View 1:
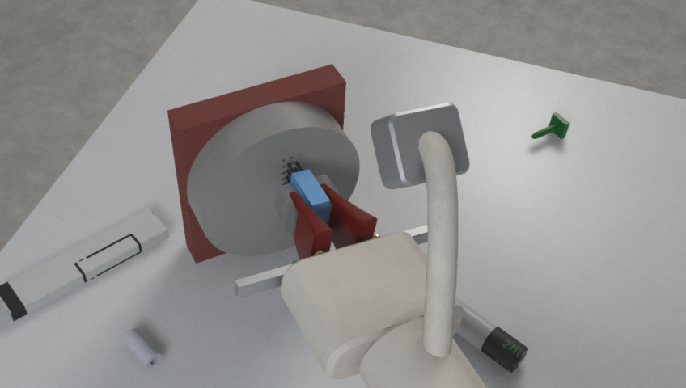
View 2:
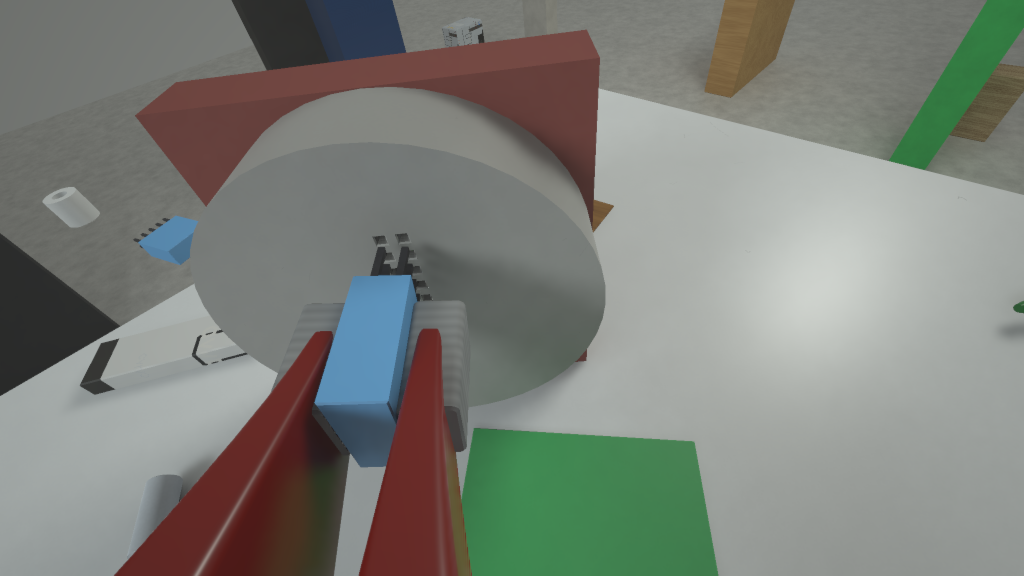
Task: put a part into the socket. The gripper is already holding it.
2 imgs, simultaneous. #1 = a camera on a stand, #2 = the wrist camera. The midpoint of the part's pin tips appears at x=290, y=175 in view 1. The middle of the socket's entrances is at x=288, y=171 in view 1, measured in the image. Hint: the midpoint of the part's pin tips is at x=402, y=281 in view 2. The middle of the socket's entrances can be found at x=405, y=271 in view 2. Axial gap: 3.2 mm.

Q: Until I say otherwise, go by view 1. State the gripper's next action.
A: Turn the part 6 degrees counterclockwise, as seen from its back end. Then guide it straight in.
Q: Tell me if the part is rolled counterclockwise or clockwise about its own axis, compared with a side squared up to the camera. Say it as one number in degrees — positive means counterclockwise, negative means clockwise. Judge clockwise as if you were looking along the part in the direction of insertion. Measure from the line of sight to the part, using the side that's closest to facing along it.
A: -28
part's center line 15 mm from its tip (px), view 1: x=301, y=192
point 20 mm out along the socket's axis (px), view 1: x=302, y=194
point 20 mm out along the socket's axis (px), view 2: x=392, y=339
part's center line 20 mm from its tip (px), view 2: x=388, y=353
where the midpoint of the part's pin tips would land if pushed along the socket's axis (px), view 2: x=404, y=272
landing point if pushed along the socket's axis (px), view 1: x=288, y=172
